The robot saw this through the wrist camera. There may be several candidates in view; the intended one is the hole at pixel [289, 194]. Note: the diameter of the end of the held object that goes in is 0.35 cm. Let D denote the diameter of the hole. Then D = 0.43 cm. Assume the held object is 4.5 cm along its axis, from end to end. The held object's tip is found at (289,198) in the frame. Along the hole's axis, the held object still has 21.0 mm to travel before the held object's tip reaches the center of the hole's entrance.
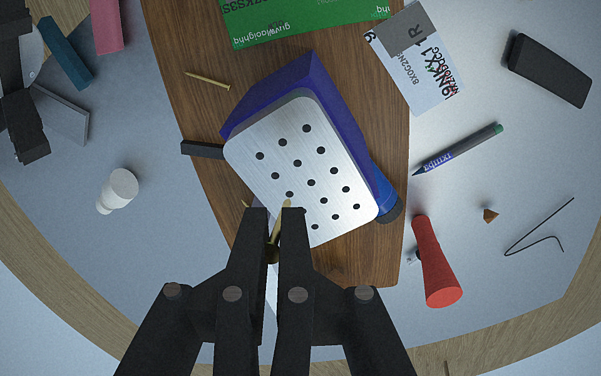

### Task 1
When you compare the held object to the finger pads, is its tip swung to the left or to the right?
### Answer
Right
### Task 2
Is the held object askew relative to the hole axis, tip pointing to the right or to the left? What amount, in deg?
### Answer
Right, 7 degrees
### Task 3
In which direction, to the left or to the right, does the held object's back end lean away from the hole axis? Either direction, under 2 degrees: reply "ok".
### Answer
Left
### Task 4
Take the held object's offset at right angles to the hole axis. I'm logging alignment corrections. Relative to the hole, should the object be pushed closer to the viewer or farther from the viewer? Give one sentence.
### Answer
It should be pushed farther from the viewer.
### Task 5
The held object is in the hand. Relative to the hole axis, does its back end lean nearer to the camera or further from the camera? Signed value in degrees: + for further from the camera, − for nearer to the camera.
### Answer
-12
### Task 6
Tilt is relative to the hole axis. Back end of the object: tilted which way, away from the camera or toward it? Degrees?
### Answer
Toward the camera, 12°
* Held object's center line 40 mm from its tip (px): (271,245)
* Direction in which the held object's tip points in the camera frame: [0.10, -0.34, 0.93]
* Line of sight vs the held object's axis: 24 degrees
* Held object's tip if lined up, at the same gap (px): (288,219)
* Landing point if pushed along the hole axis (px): (289,174)
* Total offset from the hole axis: 12 mm
